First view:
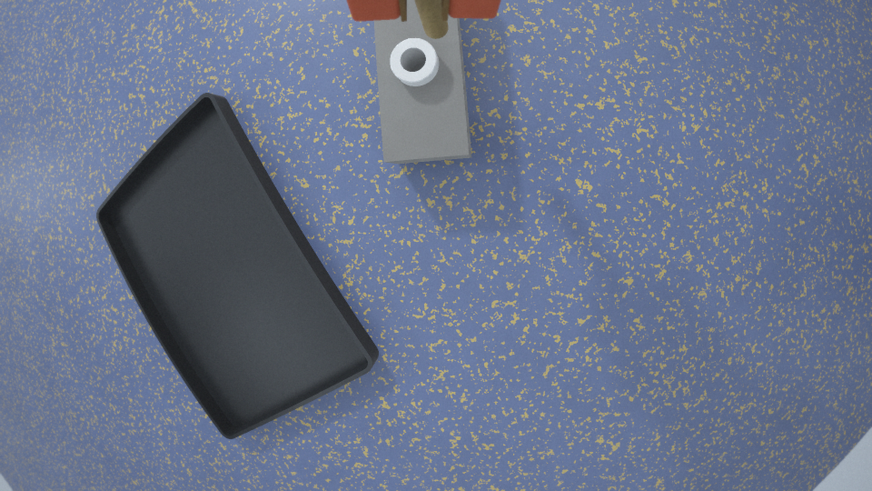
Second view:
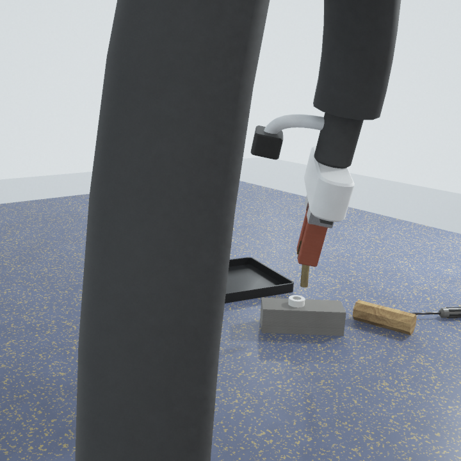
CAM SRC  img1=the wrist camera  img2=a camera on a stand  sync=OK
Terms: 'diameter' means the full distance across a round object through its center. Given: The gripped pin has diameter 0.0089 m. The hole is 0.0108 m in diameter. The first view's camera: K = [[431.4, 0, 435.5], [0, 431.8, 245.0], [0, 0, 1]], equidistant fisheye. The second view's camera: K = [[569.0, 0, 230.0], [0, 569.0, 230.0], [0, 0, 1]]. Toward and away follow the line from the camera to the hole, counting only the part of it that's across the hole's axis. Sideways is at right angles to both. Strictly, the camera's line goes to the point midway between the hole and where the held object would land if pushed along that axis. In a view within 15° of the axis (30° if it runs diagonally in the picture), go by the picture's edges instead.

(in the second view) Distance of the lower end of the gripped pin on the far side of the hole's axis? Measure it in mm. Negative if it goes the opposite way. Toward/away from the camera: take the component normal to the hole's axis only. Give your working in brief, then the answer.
The second view: leading end at [304, 286], hole at [296, 298]
The first view: leading end at [436, 27], hole at [413, 59]
Let g be the gap along the axis, d the offset away from the second view's camera, and s the offset to the right in the second view
s ≈ 7.3 mm
In the second view it looks 14.7 mm out along the axis: 0.93 g + 0.37 d = 14.7
In the first view it looks 13.7 mm across the axis (right is positive): -0.81 d + 0.59 s = 13.7
Solving: g = 20.4 mm, d = -11.6 mm
So: -11.6
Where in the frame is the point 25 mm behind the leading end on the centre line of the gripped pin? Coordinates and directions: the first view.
[430, 2]
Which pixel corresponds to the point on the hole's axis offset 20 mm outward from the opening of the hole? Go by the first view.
[403, 45]
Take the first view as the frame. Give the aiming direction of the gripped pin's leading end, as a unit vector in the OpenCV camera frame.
[0.08, -0.16, 0.98]
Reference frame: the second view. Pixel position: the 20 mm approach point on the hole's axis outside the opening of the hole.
[298, 282]
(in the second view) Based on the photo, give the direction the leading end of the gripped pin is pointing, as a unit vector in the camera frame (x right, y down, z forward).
[-0.04, 0.95, 0.31]
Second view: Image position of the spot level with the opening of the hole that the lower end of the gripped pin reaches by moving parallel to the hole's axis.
[302, 302]
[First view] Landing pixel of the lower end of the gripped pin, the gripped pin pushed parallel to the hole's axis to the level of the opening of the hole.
[442, 43]
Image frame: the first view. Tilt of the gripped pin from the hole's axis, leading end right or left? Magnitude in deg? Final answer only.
Left, 2°
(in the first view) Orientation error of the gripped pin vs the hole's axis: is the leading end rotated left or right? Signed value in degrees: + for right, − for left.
-2
